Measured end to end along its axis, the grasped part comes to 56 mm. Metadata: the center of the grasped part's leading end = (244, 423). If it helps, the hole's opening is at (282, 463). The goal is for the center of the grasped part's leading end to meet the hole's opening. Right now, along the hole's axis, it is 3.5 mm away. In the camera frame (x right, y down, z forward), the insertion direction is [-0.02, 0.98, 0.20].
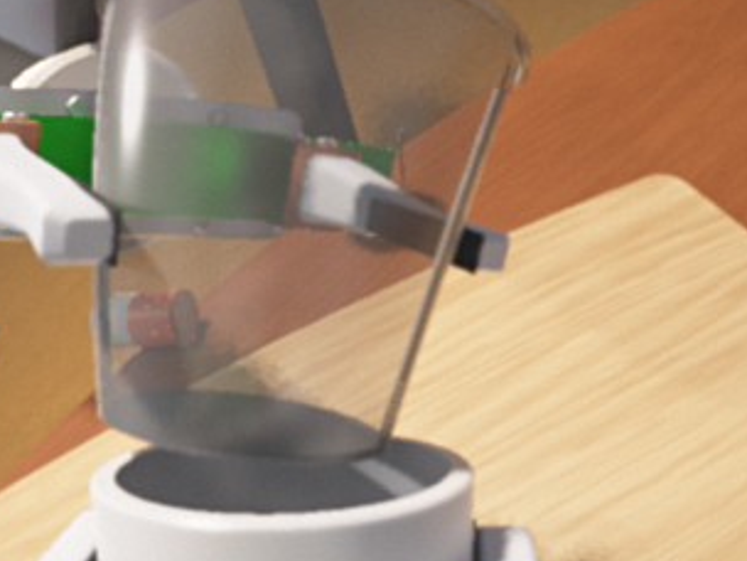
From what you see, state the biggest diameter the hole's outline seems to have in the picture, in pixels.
338
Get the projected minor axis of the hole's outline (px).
84
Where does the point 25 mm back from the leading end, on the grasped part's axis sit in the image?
(270, 244)
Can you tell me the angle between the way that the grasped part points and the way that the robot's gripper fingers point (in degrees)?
79
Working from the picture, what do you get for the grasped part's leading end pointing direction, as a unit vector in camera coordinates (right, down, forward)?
[-0.17, 0.97, 0.19]
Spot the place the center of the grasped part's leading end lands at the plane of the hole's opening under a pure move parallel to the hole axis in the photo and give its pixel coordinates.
(245, 448)
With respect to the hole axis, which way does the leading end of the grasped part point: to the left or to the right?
Left
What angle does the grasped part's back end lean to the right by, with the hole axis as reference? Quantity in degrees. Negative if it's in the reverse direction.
+8
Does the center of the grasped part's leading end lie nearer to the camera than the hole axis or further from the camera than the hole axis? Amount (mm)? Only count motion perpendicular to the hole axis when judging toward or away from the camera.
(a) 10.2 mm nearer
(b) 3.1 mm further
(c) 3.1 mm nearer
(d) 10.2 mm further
d
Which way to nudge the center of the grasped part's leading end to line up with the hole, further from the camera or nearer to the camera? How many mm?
10.2 mm nearer
